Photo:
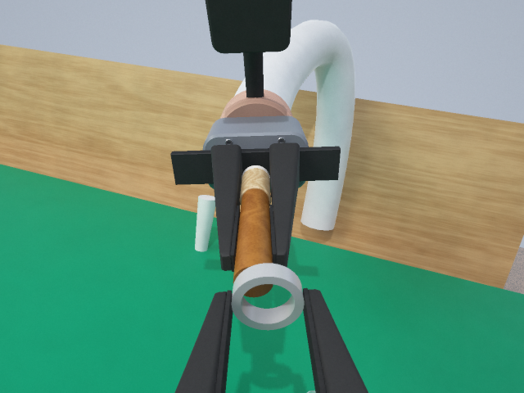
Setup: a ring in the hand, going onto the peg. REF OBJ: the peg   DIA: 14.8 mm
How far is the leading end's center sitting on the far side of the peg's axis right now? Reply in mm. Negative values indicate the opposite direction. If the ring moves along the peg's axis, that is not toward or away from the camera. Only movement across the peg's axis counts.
1.3
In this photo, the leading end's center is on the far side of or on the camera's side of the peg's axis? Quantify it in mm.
1.3 mm to the far side
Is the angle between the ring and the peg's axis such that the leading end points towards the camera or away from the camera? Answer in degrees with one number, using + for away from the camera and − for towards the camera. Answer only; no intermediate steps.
0
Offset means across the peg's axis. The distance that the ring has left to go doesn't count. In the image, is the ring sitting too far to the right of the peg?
Yes
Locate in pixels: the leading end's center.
(267, 289)
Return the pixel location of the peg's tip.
(253, 282)
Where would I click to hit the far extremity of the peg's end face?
(253, 297)
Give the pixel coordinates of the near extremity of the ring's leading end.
(267, 262)
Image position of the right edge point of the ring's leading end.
(301, 289)
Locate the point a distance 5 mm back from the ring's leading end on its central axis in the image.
(267, 300)
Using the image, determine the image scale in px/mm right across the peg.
2.7
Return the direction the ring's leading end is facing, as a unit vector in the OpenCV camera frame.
[-0.01, -0.46, 0.89]
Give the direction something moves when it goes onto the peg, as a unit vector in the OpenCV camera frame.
[-0.01, -0.46, 0.89]
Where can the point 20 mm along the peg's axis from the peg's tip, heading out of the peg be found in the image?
(252, 326)
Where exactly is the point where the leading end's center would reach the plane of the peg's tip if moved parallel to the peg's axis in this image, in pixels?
(267, 285)
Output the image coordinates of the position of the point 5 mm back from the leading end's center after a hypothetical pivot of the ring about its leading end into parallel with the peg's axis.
(267, 300)
